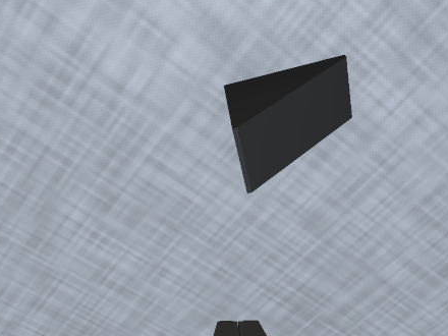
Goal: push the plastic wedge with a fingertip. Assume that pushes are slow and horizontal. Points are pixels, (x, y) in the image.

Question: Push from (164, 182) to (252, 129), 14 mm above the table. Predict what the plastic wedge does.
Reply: It slides along with almost no turn.
